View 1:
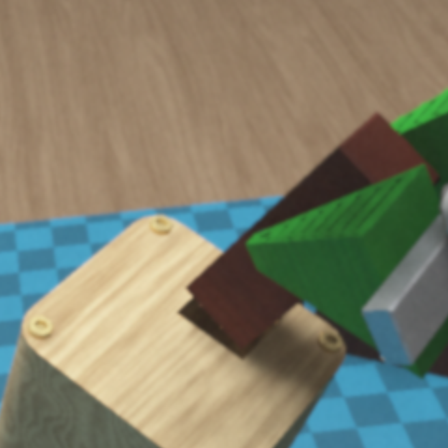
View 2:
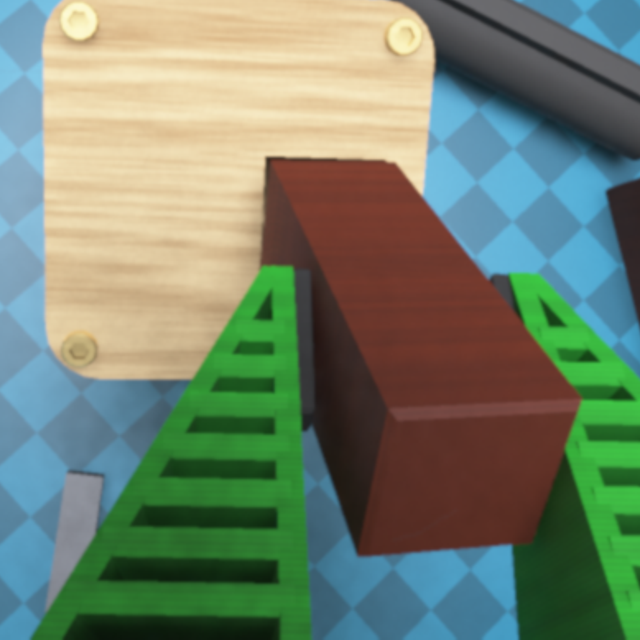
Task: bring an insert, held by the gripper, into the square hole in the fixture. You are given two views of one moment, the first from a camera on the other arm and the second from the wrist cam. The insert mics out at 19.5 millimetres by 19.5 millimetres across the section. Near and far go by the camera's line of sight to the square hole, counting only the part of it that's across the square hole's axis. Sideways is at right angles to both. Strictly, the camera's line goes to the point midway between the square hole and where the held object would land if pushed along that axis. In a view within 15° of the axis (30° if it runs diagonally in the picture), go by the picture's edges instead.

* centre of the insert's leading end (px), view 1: [230, 300]
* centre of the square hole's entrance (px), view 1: [230, 314]
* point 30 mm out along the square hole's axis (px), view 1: [270, 230]
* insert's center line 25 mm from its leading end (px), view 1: [294, 246]
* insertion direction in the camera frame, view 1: [-0.19, 0.66, 0.73]
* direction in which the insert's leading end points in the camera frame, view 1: [-0.46, 0.50, 0.73]
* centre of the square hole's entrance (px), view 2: [322, 217]
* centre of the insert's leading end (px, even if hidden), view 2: [324, 215]
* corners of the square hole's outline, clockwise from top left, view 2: [265, 155], [385, 159], [377, 277], [259, 275]
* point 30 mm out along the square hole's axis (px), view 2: [365, 259]
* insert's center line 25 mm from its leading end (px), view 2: [370, 302]
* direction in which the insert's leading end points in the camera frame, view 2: [-0.17, -0.49, 0.86]
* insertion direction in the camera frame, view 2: [-0.10, -0.21, 0.97]
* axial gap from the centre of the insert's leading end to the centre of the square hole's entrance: 4.7 mm
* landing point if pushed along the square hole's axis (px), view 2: [318, 210]
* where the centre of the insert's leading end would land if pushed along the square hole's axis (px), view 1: [225, 313]
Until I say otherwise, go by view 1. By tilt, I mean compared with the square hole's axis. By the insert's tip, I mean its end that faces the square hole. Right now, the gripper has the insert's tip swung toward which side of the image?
Left
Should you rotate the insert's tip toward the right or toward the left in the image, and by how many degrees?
Toward the right, 18°
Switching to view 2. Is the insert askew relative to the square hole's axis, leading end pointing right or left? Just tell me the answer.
left
